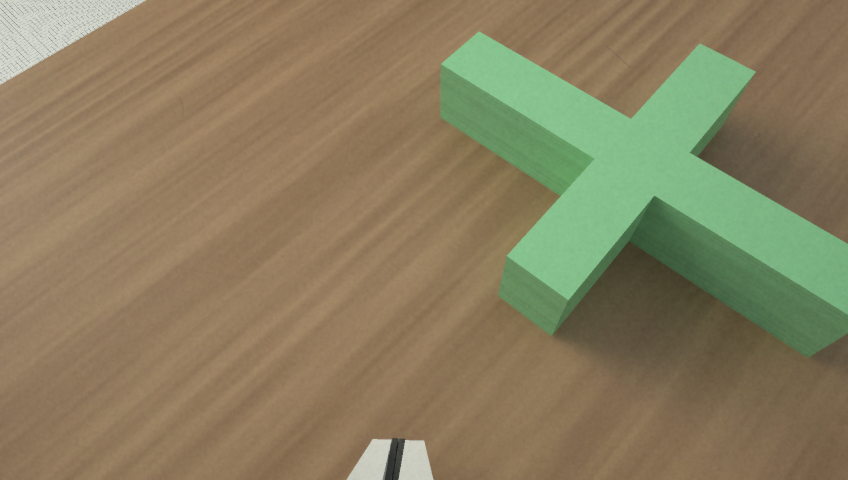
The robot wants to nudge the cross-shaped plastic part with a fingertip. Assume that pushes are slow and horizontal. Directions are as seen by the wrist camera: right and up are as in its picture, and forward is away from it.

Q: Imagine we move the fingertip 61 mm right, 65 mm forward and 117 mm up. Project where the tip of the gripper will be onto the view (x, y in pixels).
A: (577, 63)

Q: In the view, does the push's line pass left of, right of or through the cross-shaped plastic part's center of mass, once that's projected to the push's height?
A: Left of it

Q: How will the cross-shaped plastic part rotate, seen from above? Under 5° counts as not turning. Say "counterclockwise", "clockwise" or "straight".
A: clockwise
